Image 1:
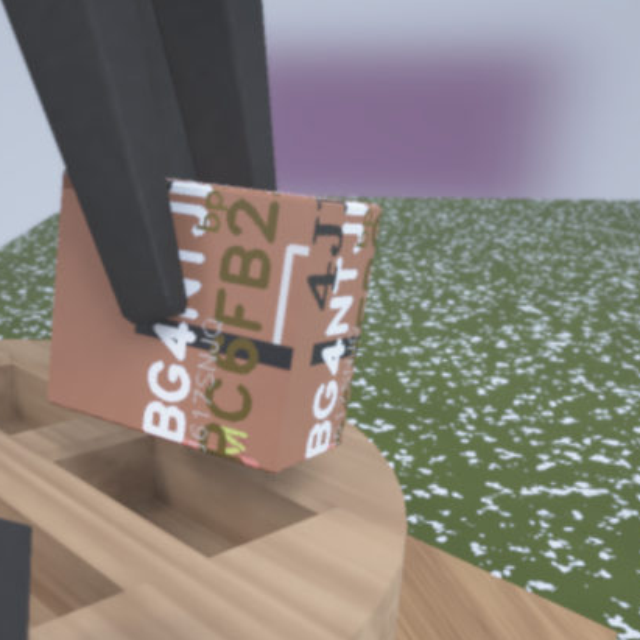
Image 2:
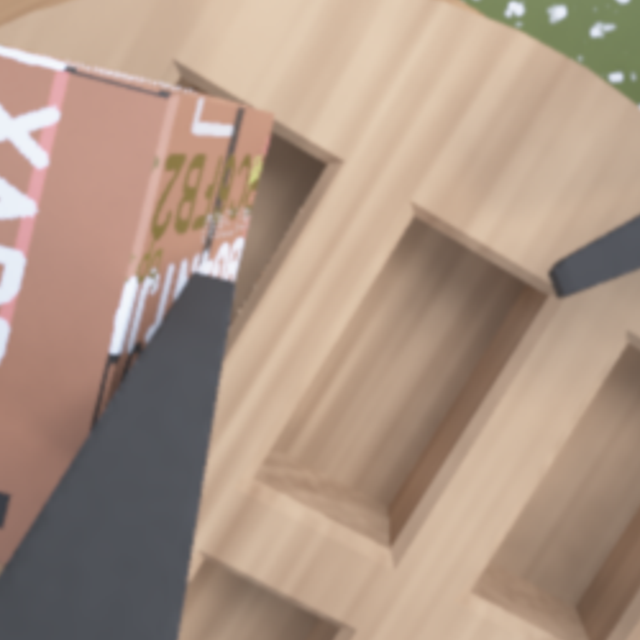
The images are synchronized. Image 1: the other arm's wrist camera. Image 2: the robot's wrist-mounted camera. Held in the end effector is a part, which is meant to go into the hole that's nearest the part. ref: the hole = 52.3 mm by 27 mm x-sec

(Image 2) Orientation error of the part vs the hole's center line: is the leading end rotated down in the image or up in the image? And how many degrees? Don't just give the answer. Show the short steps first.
Leading end at (151, 259)
30 mm back along its center line: (58, 289)
If it were straight, that would be at (89, 308)
The difference has a component of 19.0 px up in the image
At about 8.53 px/mm, that's 19.0 / 8.53 = 2.2 mm
Its back end leans asin(2.2 / 30) = 4° that way, so its leading end points down in the image
Answer: down, 4°

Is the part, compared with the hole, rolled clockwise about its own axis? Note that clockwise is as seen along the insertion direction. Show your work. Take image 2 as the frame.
Across its leading end, its midline runs from (112, 418) to (190, 96)
Matched to the hole, that would run from (67, 399) to (236, 115)
So it's rolled about 17° counterclockwise
Answer: no

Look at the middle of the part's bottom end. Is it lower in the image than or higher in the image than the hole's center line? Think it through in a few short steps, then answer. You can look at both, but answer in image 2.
Leading end at (151, 259), hole at (170, 261)
Gap along the axis ≈ 11.3 mm
Pushed straight in, it lands at (167, 245)
Its miss has a component of 15.7 px up in the image
Scale that way ≈ 6.16 px/mm
Offset = 15.7 / 6.16 = 2.5 mm
Answer: higher
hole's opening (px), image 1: (178, 477)
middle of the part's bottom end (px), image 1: (191, 425)
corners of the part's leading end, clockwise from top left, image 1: (51, 403), (128, 387), (335, 447), (273, 474)
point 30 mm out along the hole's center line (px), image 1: (178, 328)
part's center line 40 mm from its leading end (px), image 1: (217, 209)
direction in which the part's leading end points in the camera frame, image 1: [-0.11, 0.95, 0.29]
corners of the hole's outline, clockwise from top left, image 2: (177, 76), (327, 165), (163, 437), (12, 357)
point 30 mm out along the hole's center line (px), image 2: (120, 306)
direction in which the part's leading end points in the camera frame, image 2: [0.02, -0.06, 1.00]
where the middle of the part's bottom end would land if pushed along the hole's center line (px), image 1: (190, 478)
